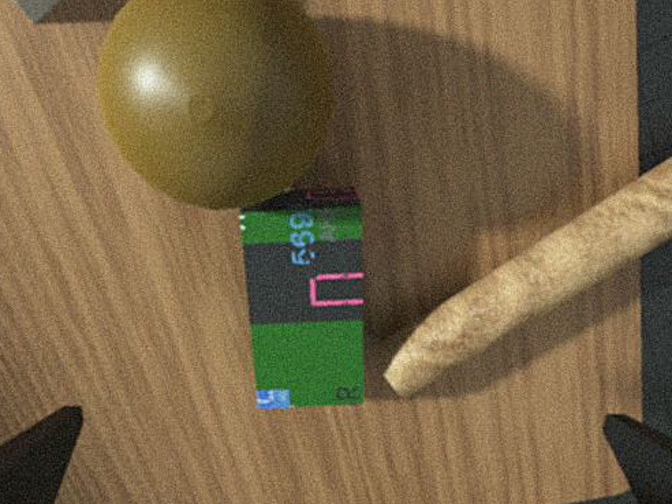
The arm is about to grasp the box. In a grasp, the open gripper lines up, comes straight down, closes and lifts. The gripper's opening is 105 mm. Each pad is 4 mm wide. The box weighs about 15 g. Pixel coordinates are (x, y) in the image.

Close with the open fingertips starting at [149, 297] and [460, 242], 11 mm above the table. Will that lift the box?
Yes
